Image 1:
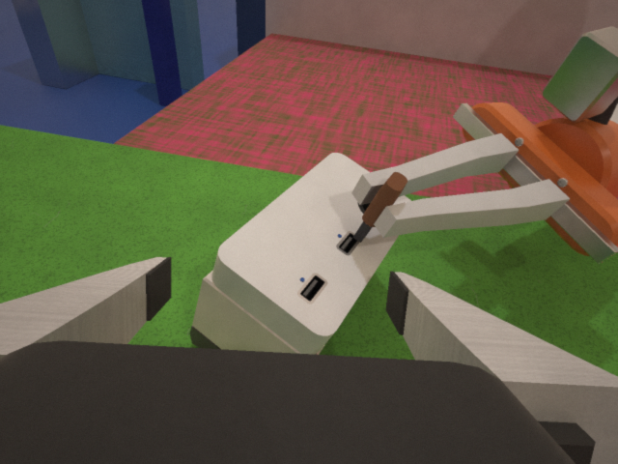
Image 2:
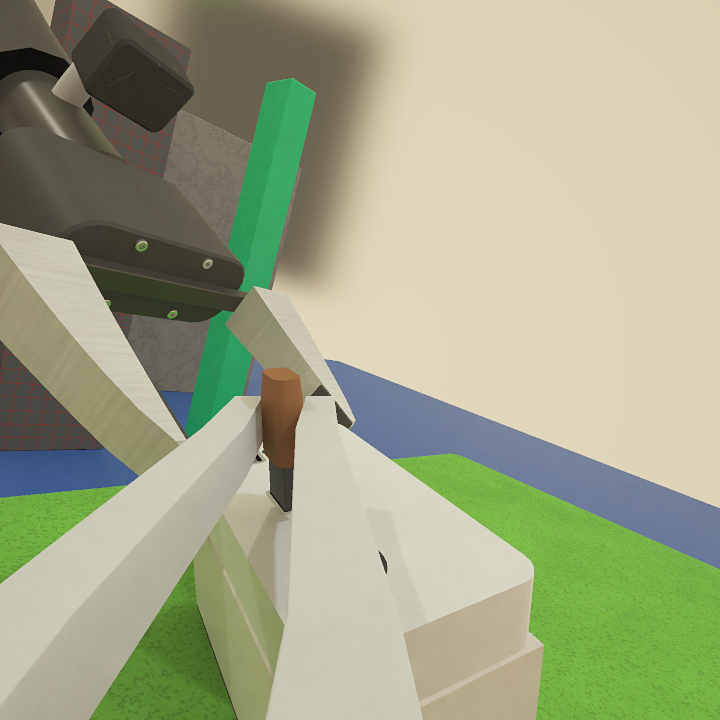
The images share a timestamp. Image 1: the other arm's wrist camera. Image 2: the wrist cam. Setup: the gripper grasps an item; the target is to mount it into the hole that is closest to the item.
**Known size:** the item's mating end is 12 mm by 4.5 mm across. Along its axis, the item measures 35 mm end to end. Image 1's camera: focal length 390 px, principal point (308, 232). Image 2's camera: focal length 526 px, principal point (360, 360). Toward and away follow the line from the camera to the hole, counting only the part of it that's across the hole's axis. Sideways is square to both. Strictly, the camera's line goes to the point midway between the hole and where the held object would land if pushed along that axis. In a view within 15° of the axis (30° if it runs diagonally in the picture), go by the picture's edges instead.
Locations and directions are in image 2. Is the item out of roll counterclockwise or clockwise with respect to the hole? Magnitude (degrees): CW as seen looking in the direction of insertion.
0 deg
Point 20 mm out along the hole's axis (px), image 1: (366, 214)

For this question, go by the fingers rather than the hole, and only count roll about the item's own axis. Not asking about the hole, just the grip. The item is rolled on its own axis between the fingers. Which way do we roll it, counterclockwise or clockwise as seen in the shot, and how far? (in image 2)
Clockwise, 29°
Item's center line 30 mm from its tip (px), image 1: (391, 189)

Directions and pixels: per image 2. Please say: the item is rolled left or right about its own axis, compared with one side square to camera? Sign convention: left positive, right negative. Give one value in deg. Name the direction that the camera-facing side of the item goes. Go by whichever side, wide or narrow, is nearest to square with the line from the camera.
-20
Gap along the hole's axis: 3.9 mm
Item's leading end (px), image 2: (285, 499)
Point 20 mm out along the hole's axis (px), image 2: (283, 433)
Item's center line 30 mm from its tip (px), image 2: (281, 391)
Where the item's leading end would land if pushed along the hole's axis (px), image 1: (358, 238)
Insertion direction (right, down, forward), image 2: [-0.01, 0.97, 0.24]
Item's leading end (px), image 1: (361, 233)
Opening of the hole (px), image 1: (348, 242)
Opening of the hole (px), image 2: (285, 499)

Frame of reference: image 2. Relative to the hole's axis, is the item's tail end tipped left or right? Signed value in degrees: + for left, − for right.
0
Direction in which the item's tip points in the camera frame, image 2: [0.00, 0.97, 0.24]
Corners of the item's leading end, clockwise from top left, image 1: (363, 224), (370, 229), (360, 243), (352, 237)
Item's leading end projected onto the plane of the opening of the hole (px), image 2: (285, 512)

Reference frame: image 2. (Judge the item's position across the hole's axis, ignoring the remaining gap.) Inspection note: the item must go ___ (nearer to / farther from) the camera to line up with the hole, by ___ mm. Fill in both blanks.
Farther from, 6.7 mm

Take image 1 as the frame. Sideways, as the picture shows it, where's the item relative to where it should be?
Too far right
